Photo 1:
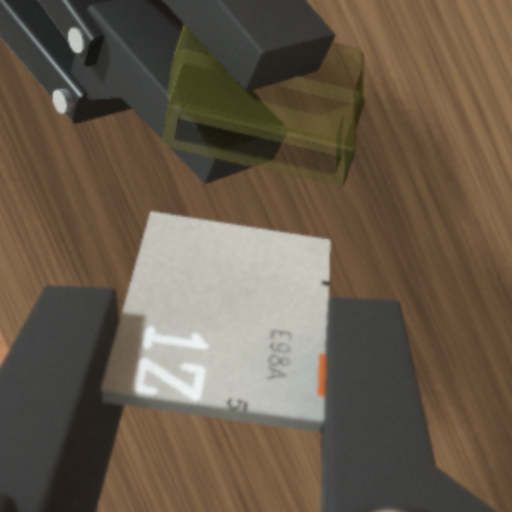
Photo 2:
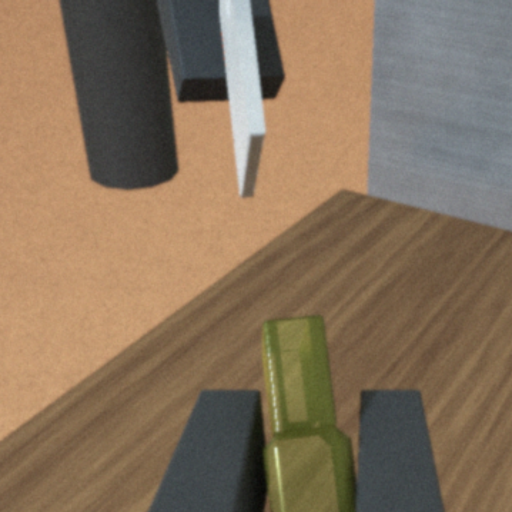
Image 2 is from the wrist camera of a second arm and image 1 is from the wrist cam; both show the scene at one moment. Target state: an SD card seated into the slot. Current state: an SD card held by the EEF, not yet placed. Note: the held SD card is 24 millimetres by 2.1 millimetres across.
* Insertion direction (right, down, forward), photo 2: [0.13, 0.98, -0.13]

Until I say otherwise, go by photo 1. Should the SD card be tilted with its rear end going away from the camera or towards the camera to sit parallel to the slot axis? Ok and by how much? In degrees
0 degrees
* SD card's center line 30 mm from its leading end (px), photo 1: [214, 398]
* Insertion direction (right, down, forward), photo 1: [0.03, -0.62, 0.78]
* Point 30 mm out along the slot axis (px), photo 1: [239, 271]

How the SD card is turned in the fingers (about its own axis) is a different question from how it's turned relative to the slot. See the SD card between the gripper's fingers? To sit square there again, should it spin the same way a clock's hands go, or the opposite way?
It should spin the opposite way to a clock's hands, by 8°.
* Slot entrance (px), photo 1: [258, 148]
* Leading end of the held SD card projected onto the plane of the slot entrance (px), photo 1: [256, 133]
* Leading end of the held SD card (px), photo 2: [251, 169]

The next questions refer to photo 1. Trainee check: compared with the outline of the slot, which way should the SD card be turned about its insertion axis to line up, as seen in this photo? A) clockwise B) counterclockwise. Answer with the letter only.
A

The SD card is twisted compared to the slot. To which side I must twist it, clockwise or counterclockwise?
Clockwise
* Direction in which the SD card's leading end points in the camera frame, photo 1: [0.03, -0.62, 0.78]
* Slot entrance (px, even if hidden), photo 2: [289, 336]

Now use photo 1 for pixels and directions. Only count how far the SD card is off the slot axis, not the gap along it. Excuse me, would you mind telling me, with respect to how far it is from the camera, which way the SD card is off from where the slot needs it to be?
Too near the camera

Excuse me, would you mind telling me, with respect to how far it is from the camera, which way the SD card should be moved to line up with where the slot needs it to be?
Farther from the camera
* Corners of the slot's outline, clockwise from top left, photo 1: [177, 118], [341, 156], [335, 177], [173, 139]
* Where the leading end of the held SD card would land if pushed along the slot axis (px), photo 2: [271, 337]
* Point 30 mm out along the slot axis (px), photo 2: [265, 136]
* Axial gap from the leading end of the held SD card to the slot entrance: 24.7 mm
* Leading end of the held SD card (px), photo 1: [240, 230]
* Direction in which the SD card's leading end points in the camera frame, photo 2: [0.13, 0.98, -0.14]
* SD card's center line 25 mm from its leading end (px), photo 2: [233, 9]

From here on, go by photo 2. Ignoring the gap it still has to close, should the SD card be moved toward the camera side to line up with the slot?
No

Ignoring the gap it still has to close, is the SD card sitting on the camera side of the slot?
Yes
